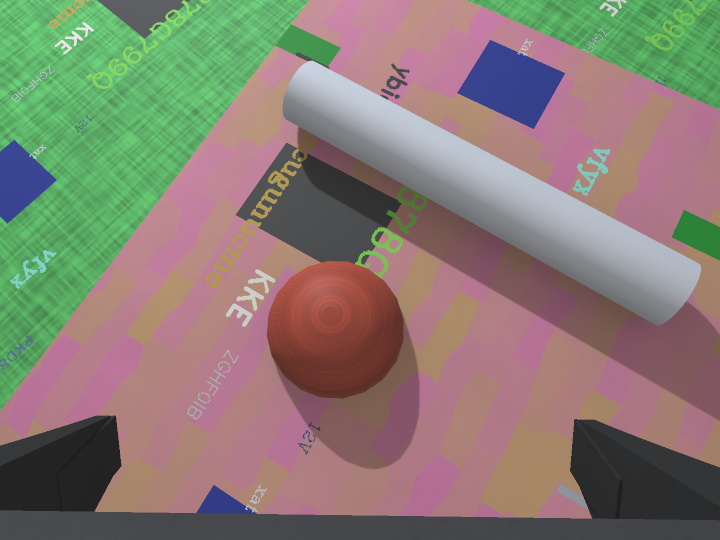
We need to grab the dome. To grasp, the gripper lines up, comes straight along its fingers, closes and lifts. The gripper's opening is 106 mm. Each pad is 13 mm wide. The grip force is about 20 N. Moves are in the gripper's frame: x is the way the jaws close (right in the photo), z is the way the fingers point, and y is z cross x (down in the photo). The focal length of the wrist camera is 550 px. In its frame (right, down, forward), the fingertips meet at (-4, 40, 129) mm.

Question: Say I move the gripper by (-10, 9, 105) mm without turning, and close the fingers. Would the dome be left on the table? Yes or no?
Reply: Yes

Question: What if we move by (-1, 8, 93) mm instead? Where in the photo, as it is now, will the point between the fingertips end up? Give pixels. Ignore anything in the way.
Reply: (355, 341)

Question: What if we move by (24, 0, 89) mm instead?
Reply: (418, 325)

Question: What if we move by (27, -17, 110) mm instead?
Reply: (421, 270)

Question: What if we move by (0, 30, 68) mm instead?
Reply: (354, 419)
